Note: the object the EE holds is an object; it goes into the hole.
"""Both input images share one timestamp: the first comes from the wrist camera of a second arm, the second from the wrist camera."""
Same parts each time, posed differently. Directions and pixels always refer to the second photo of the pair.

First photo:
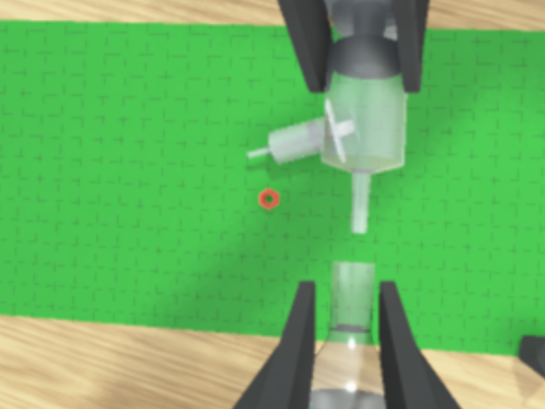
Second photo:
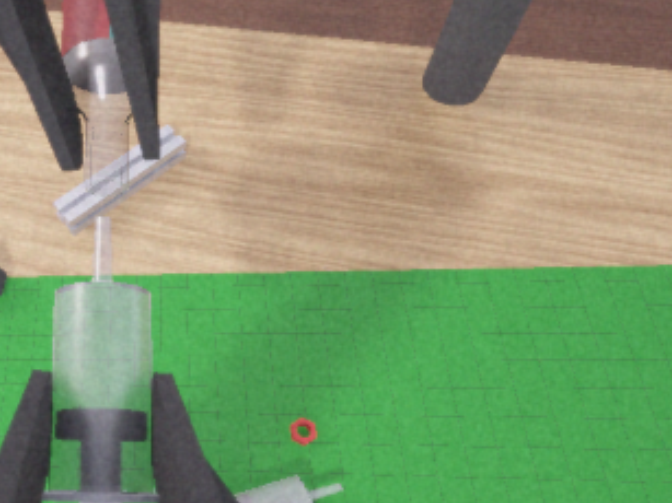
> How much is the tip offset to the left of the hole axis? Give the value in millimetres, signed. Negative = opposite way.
0.8

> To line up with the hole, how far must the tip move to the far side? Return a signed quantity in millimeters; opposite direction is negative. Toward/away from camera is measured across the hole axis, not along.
-0.8

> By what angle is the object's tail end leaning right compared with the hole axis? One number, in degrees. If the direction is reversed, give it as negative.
0

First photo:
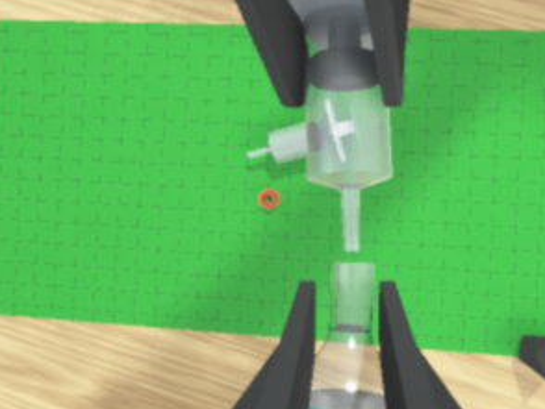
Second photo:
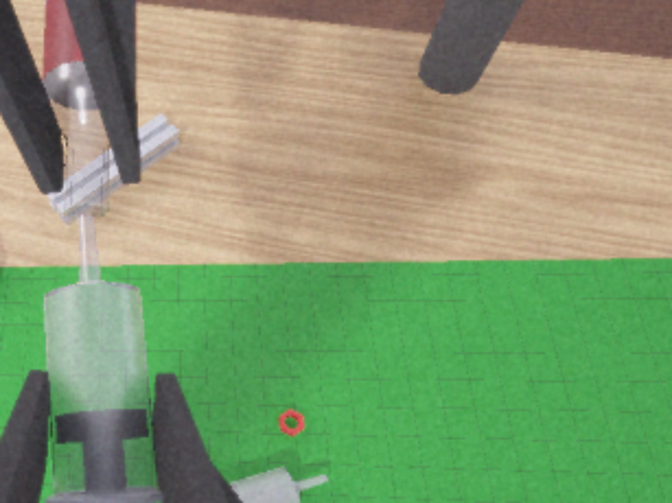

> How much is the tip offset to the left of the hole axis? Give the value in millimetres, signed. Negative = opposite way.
0.1

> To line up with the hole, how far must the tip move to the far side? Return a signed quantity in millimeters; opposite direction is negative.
3.6

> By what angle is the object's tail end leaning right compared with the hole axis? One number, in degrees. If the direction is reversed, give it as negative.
5
